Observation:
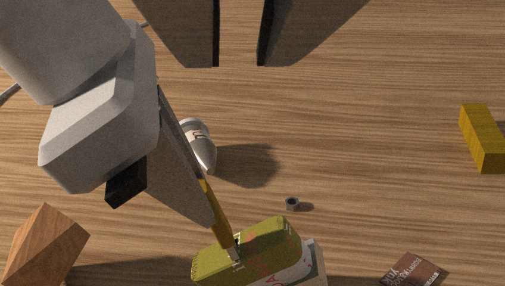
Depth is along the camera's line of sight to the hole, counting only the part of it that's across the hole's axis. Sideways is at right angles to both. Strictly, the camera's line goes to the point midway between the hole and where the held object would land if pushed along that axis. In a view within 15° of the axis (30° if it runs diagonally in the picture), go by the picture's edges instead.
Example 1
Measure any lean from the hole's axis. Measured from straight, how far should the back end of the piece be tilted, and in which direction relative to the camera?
9°, away from the camera

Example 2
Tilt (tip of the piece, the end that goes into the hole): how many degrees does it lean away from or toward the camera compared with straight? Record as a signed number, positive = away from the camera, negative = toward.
9°

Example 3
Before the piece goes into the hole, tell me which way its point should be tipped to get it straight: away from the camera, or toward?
Toward

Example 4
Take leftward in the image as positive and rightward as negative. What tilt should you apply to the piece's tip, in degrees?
-10°

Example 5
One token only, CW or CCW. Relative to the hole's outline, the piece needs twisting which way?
CW

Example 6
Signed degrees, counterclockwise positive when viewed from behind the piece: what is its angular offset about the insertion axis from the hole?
+12

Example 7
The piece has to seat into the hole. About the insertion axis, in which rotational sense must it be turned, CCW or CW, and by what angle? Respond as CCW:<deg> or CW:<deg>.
CW:12

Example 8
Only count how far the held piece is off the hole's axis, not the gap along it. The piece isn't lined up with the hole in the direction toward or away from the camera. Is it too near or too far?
Too near
